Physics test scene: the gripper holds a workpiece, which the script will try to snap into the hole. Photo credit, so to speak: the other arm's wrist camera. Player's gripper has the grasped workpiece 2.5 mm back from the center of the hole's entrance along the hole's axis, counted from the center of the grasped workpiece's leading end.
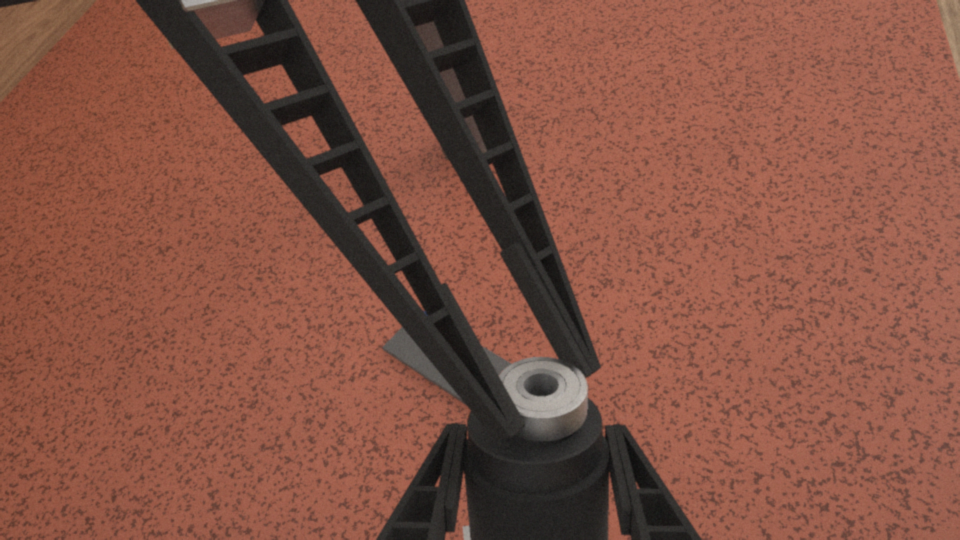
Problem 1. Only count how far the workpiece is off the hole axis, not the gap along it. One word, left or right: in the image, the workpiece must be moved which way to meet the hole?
left
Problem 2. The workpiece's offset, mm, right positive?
1.7 mm
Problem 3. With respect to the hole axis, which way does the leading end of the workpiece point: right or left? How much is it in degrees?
1° left
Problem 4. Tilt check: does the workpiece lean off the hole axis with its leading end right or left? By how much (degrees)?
1° left
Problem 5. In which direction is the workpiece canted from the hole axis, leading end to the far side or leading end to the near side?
far side
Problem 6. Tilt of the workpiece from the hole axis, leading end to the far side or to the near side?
far side
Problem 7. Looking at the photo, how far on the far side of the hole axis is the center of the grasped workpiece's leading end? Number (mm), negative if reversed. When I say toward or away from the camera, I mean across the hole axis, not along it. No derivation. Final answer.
0.0
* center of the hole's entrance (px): (534, 418)
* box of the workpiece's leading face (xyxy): [496, 379, 587, 441]
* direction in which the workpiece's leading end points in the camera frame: [0.06, 0.85, 0.53]
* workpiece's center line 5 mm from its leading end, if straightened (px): (540, 388)
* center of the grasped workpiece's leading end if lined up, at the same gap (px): (533, 408)
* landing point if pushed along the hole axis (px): (541, 418)
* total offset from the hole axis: 1.7 mm
